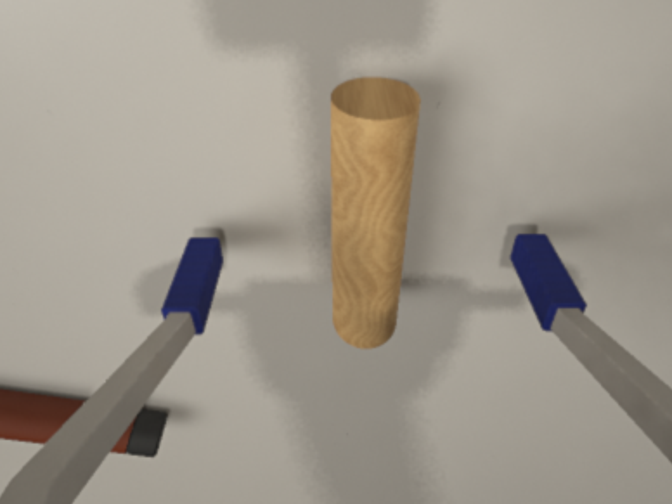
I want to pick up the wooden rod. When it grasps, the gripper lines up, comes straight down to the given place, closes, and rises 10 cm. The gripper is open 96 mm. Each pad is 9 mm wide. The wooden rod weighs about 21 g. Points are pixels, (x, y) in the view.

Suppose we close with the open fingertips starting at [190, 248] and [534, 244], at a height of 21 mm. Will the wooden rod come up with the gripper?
No
